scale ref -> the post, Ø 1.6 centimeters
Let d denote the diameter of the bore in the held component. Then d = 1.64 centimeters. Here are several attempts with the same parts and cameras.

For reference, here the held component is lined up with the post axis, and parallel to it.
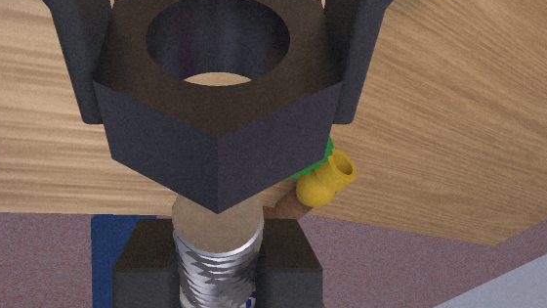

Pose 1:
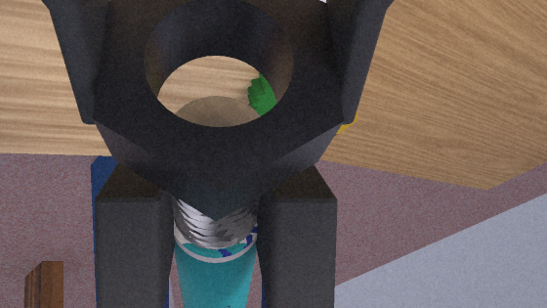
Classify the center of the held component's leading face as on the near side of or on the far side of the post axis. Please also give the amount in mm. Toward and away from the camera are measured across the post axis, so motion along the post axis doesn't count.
0.1 mm to the near side
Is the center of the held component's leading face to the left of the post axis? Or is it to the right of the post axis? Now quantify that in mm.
0.0 mm

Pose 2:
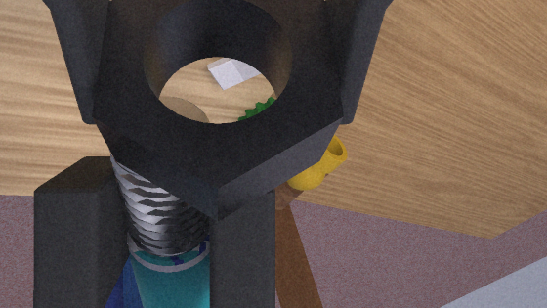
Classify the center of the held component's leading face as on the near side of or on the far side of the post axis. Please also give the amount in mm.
3.0 mm to the near side
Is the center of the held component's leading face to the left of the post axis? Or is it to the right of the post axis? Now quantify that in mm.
8.3 mm right

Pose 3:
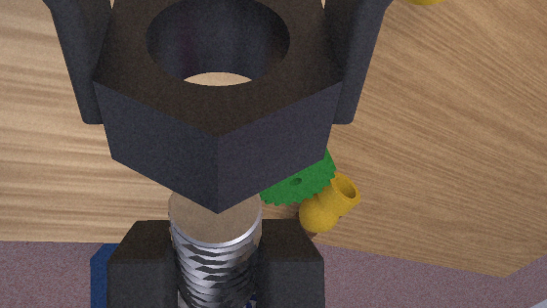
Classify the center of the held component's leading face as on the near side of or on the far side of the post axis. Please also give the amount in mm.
1.7 mm to the near side
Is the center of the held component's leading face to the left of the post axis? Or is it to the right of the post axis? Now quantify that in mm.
0.6 mm right

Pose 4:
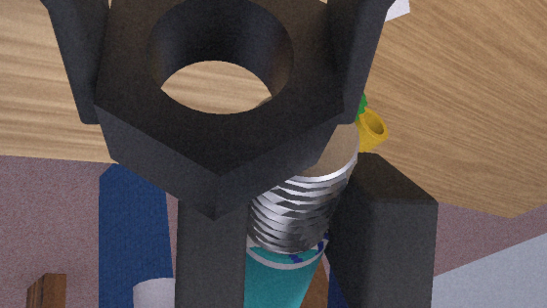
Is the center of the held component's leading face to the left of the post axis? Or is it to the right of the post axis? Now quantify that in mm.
12.2 mm left

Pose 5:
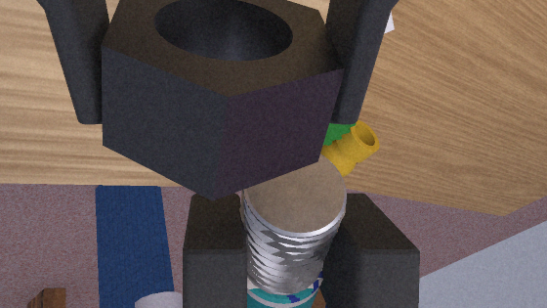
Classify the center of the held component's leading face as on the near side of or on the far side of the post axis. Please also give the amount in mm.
0.5 mm to the far side
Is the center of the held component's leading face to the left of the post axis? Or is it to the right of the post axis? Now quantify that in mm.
12.6 mm left

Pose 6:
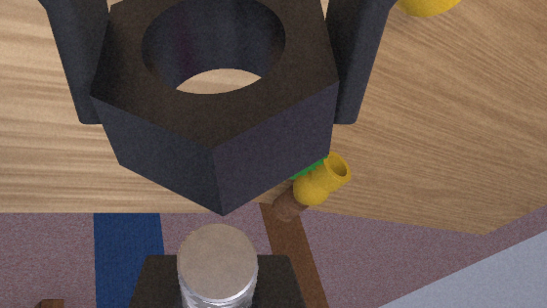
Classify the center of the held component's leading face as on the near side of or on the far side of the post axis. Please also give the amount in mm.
2.3 mm to the far side
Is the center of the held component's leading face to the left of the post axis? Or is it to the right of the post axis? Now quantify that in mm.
0.7 mm right

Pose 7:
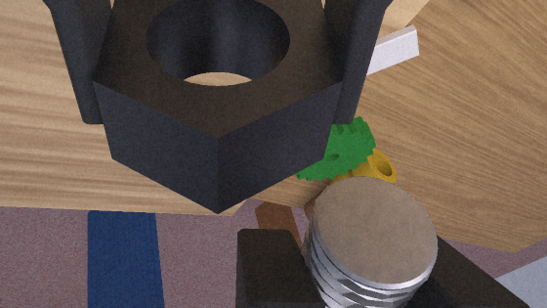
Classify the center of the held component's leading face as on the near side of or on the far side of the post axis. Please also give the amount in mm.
5.2 mm to the far side
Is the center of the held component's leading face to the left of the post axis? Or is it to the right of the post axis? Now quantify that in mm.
22.7 mm left
